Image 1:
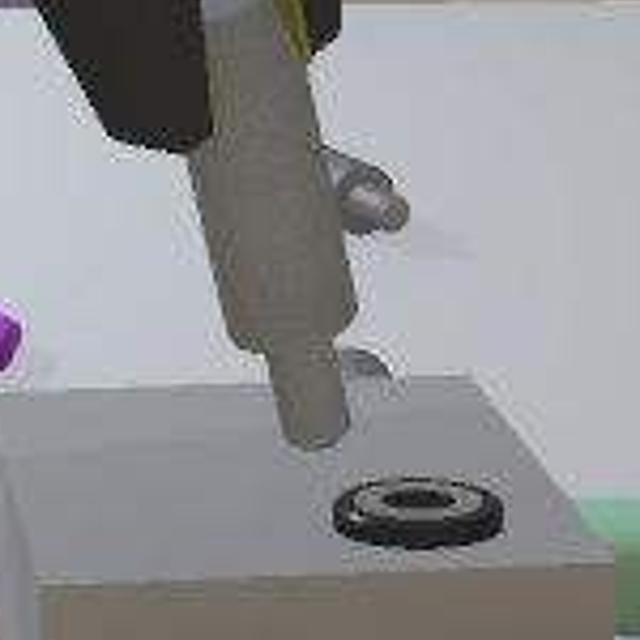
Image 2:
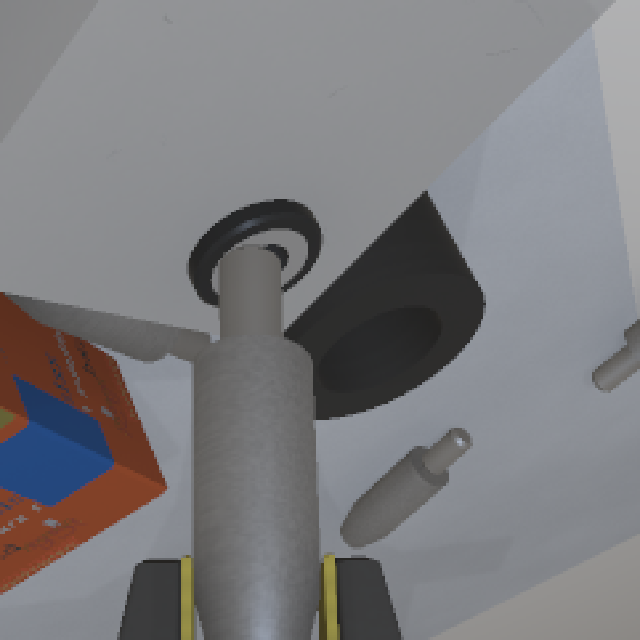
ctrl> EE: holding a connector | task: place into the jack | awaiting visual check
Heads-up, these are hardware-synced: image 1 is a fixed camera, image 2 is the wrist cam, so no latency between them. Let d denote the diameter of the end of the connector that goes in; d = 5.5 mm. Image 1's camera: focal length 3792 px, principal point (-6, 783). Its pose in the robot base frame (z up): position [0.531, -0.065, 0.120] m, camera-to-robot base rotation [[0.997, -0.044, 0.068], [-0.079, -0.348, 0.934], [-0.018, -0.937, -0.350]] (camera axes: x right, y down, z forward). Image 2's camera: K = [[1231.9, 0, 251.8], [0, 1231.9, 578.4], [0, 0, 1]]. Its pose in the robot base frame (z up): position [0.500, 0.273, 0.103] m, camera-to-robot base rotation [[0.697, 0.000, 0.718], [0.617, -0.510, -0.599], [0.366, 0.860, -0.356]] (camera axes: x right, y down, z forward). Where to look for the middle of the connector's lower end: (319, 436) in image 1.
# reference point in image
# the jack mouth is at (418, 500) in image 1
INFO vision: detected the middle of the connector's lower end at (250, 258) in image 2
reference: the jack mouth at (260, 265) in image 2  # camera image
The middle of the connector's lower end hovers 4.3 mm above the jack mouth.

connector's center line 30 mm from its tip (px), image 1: (242, 101)
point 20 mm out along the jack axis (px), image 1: (423, 249)
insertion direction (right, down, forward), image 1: [0.02, 0.94, 0.35]
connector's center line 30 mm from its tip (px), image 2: (256, 574)
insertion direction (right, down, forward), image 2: [-0.37, -0.86, 0.36]
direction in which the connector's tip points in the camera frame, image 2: [-0.02, -0.93, 0.36]
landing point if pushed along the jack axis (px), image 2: (232, 221)
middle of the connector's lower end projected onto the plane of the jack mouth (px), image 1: (318, 489)

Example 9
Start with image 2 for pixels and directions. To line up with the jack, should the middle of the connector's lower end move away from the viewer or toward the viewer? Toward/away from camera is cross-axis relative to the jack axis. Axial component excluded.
away

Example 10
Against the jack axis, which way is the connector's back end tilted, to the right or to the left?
left

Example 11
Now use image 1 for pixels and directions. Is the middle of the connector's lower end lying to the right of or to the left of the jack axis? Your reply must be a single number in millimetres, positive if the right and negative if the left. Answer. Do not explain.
-7.8

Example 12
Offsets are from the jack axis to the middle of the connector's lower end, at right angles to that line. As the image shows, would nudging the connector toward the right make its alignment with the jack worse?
No
